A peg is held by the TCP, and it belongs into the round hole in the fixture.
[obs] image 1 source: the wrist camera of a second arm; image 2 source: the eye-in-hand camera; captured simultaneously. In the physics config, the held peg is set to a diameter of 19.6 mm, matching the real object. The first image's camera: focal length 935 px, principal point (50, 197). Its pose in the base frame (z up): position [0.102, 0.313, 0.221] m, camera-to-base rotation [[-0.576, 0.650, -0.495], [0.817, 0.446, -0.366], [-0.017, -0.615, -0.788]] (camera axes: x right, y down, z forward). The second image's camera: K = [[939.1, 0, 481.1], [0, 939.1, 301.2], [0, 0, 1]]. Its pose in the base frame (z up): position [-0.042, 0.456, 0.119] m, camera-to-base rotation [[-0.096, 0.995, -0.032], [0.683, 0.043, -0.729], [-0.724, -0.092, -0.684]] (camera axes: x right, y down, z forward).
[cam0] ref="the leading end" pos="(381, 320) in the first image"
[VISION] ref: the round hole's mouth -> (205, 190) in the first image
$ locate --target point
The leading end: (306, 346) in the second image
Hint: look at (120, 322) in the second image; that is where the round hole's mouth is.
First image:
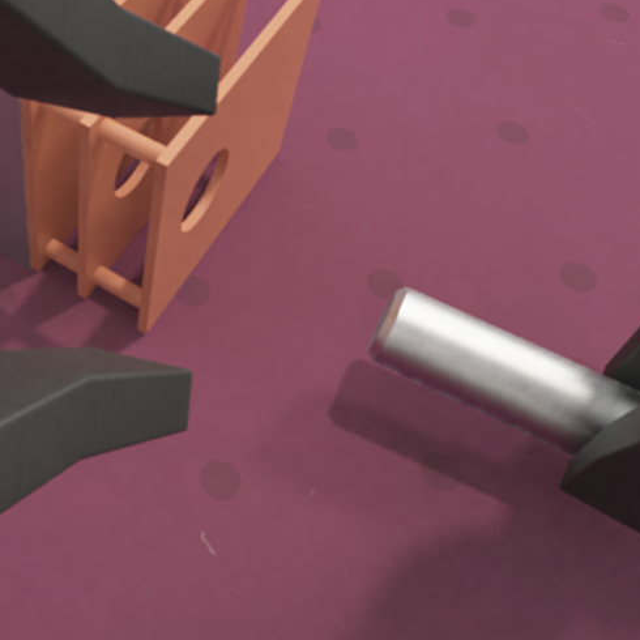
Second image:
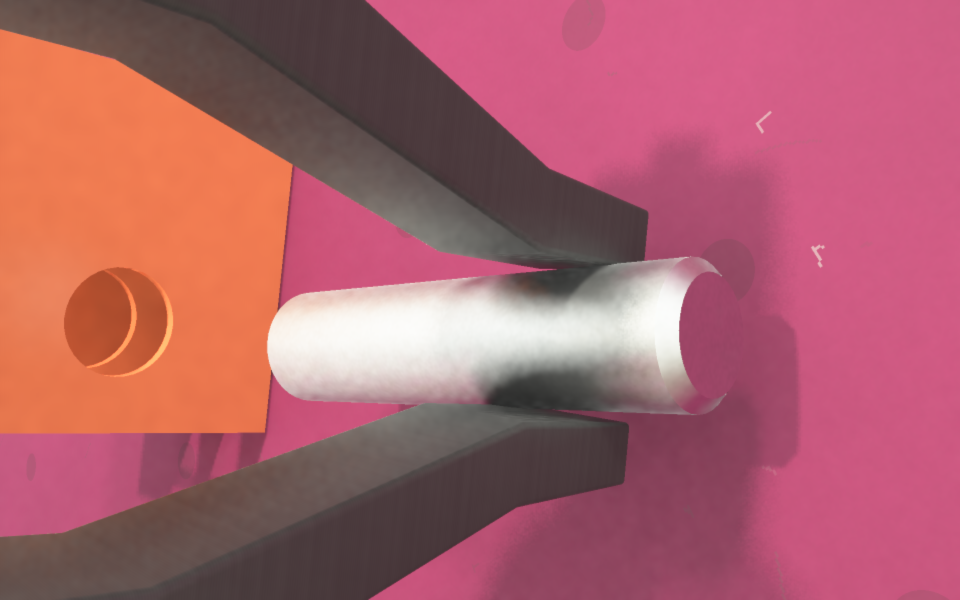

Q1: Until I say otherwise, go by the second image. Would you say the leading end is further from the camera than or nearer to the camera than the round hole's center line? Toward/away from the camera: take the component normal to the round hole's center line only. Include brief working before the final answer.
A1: The second image: leading end at (306, 346), round hole at (120, 322)
The first image: leading end at (381, 320), round hole at (205, 190)
Let g be the gap along the axis, d the offset away from the second image's camera, and s the offset downward in the second image
s ≈ -0.4 mm
In the second image it looks 32.2 mm out along the axis: 0.38 g + 0.92 d = 32.2
In the first image it looks 51.5 mm out along the axis: 0.97 g + 0.17 d - 0.15 s = 51.5
Solving: g = 50.6 mm, d = 14.1 mm
Final answer: further
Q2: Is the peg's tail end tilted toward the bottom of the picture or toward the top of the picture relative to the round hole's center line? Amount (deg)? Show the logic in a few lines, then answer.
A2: Leading end at (306, 346)
50 mm back along its center line: (510, 340)
If it were straight, that would be at (496, 373)
The difference has a component of 34.6 px toward the top of the picture
At about 6.87 px/mm, that's 34.6 / 6.87 = 5.0 mm
Its tail end leans asin(5.0 / 50) = 6° that way, so its leading end points toward the bottom of the picture
Final answer: 6 degrees up
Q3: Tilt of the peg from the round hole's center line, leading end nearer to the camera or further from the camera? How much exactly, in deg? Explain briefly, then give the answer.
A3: If it were straight, the peg would be seen about 33° from end-on
It's seen about 36° from end-on
Its tail end leans 36 - 33 = 3° further from the camera, so its leading end points nearer to the camera
Final answer: 3 degrees nearer
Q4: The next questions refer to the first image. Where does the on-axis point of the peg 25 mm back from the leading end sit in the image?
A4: (485, 368)
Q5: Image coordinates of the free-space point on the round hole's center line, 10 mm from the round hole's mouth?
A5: (241, 208)
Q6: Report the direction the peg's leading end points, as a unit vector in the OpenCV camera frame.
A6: [-0.87, -0.41, 0.27]
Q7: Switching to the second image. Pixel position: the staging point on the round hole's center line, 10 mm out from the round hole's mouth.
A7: (140, 324)
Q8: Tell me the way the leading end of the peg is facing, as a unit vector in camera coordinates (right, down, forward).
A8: [-0.73, 0.05, 0.69]
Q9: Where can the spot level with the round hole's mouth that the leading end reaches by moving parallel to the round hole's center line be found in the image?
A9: (182, 329)
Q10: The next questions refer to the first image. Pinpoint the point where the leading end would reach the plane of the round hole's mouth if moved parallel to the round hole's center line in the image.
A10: (198, 224)
